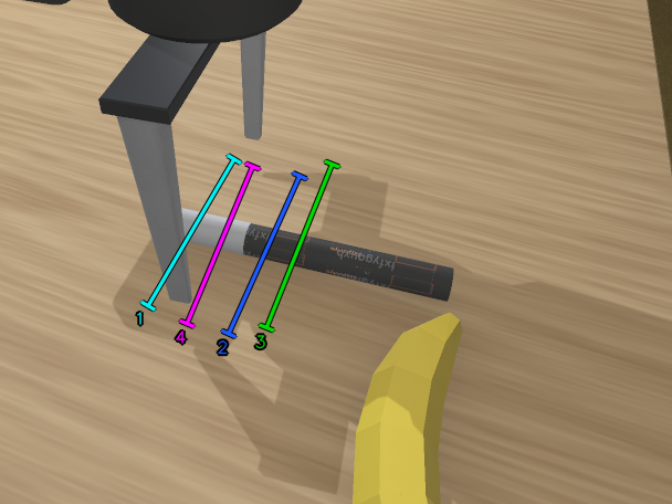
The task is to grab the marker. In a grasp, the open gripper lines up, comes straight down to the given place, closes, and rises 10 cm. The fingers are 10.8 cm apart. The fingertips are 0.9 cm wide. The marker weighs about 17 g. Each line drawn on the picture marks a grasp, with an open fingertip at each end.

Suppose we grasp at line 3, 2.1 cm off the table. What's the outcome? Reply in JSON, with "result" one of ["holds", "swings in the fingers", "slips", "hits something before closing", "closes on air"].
{"result": "closes on air"}
